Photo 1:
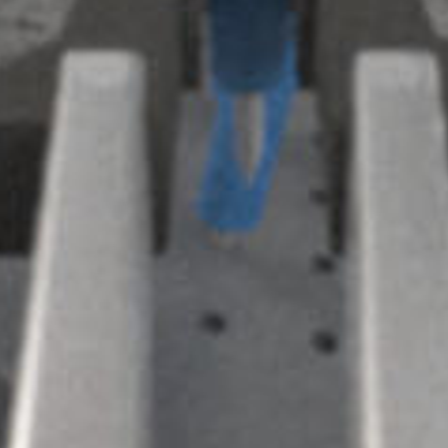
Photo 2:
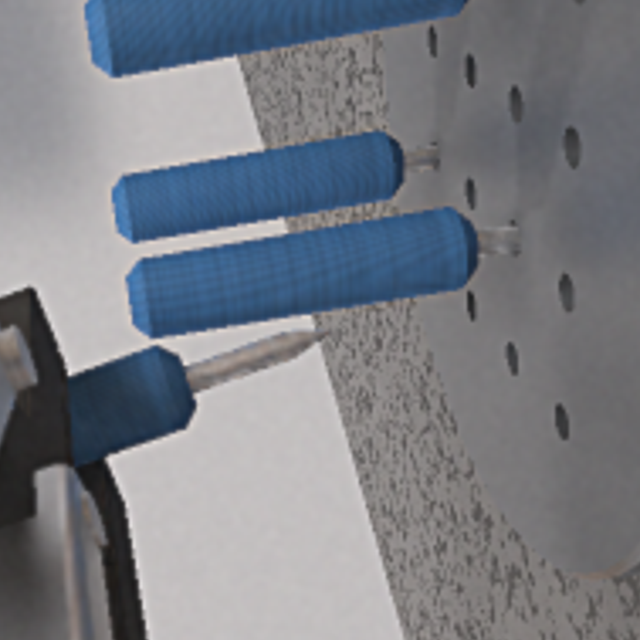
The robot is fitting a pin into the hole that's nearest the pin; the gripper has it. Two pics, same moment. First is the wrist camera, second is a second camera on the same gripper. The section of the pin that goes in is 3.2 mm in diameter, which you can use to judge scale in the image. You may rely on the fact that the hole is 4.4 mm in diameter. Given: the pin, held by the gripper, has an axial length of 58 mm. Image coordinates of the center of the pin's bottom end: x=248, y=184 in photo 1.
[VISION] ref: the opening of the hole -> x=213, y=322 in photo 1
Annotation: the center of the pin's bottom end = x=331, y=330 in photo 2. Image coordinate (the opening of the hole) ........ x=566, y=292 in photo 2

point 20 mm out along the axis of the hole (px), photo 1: x=240, y=214
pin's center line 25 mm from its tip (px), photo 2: x=118, y=405
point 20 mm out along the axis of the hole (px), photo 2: x=380, y=322
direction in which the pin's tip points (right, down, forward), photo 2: [0.93, -0.33, -0.17]
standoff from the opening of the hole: 25.3 mm
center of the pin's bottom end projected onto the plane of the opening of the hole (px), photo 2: x=567, y=292
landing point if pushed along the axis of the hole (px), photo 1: x=213, y=322
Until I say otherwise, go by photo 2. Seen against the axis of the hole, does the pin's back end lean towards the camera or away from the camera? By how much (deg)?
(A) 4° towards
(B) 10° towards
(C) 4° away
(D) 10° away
C
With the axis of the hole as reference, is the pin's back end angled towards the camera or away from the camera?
away
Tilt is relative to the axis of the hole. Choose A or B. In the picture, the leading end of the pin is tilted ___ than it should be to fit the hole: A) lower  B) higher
B
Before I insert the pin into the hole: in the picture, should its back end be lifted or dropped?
Lifted
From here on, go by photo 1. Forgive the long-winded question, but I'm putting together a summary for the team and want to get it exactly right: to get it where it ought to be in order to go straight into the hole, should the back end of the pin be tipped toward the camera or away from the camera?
Away
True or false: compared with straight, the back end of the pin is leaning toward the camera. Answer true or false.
true
